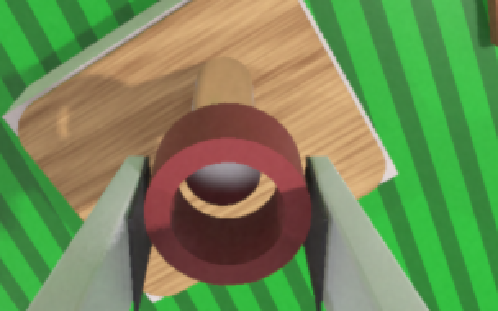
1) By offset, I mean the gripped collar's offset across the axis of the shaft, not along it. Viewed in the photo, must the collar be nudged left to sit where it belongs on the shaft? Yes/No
Yes

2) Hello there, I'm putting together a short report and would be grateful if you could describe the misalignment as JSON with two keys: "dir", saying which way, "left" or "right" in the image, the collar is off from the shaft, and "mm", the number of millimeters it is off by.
{"dir": "right", "mm": 1}

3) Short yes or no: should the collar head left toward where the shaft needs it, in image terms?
Yes
